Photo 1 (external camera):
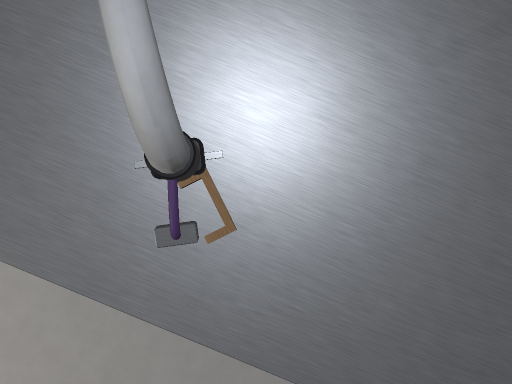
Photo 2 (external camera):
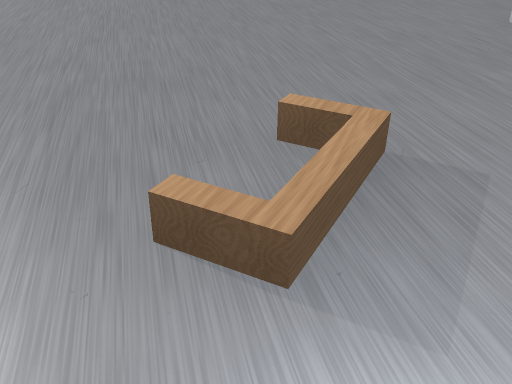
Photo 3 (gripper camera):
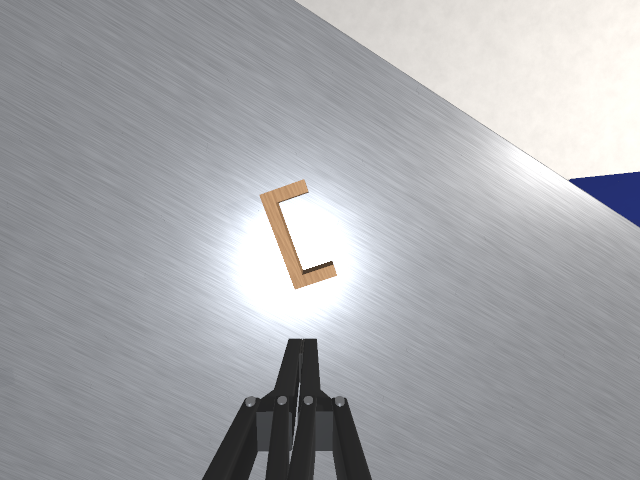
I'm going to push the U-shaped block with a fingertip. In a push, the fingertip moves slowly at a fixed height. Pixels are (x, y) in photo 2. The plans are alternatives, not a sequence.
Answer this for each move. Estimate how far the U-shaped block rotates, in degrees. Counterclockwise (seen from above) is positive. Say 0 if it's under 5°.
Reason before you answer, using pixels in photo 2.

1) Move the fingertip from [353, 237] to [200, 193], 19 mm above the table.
Center of mass: [308, 172]
Looking along the push, its line passes 51 mm left of the center of mass.
Pushing on the left turns it clockwise.
Answer: -32

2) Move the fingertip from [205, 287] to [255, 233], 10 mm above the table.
Center of mass: [308, 172]
The line of the push goes through the center of mass.
That leaves almost no lever to turn it.
Answer: 0
